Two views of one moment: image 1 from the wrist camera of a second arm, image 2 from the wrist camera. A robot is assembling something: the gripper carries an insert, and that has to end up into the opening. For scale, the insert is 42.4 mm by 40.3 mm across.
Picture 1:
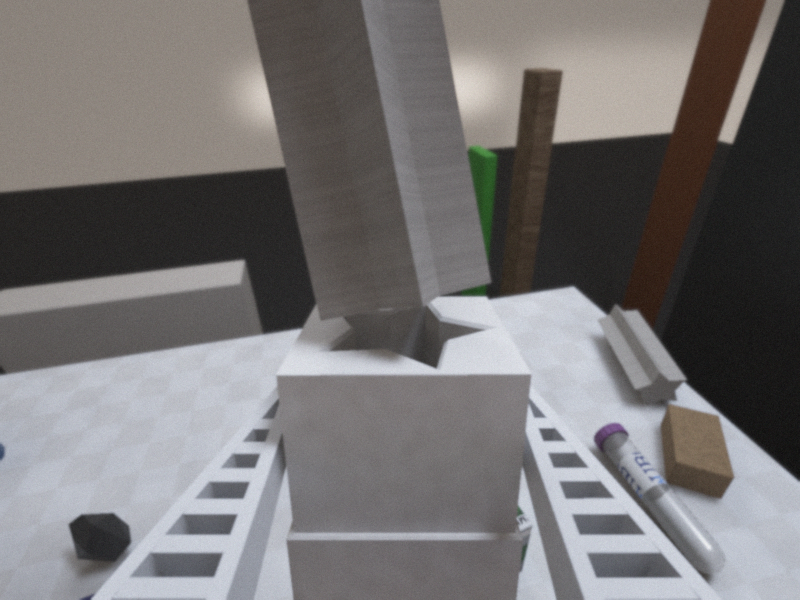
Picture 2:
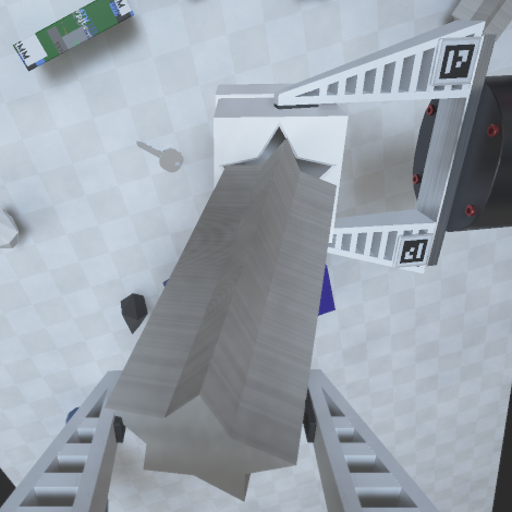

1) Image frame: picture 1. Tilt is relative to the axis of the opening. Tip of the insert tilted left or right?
Right
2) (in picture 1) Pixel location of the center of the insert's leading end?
(403, 299)
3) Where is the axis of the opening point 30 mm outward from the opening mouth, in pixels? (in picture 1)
(402, 211)
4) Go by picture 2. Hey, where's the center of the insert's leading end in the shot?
(277, 190)
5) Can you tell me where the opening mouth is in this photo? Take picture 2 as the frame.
(276, 183)
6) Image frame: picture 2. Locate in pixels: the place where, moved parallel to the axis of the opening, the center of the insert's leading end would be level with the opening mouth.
(276, 183)
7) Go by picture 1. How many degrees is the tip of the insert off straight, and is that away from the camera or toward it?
12.5°, toward the camera
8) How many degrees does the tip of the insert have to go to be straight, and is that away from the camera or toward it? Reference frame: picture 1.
12.5°, away from the camera
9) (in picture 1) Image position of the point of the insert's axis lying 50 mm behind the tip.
(361, 98)
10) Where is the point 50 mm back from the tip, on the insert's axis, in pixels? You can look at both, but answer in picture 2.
(251, 272)
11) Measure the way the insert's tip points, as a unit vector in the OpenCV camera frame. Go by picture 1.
[0.20, 0.97, 0.11]
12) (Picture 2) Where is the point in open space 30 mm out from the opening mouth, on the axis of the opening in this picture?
(281, 212)
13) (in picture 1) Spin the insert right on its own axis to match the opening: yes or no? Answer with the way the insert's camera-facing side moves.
yes
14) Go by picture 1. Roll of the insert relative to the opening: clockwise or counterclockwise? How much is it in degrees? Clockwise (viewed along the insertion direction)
clockwise, 6.1°
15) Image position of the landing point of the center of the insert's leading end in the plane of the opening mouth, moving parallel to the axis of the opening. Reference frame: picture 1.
(403, 327)
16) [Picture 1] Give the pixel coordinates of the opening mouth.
(403, 327)
